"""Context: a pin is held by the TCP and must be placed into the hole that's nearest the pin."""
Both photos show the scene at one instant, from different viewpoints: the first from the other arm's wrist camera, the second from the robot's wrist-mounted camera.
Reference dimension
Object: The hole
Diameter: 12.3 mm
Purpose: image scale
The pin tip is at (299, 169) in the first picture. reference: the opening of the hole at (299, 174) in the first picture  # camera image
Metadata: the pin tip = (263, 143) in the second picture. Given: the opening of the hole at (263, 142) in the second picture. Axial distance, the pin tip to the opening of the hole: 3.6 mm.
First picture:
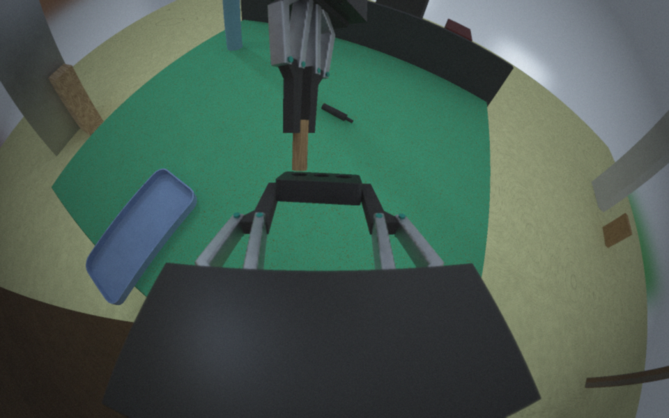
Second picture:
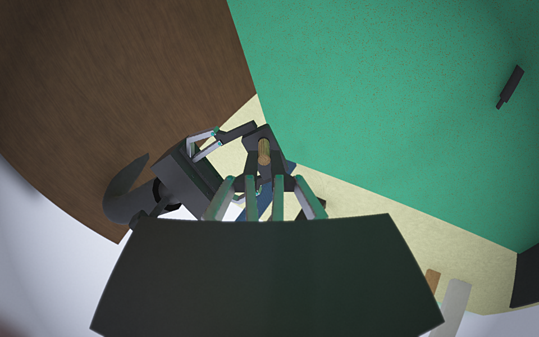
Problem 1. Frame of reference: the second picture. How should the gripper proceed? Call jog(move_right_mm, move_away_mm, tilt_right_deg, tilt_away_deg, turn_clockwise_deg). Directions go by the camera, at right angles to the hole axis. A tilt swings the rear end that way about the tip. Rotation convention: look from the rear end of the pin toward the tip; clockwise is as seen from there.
jog(-0.1, 0.1, 0, 0, 0)
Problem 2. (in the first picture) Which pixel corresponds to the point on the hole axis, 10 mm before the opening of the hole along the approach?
(299, 161)
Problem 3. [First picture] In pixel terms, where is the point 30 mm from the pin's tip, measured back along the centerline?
(300, 131)
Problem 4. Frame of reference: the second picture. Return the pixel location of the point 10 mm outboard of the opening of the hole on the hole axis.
(263, 145)
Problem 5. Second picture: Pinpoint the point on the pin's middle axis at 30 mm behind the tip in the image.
(264, 155)
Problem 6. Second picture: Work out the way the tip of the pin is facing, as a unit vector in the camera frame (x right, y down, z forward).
[-0.03, -0.52, 0.86]
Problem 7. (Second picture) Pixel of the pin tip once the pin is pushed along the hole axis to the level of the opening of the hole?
(263, 142)
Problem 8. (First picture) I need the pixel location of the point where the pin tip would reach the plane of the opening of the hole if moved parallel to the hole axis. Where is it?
(299, 174)
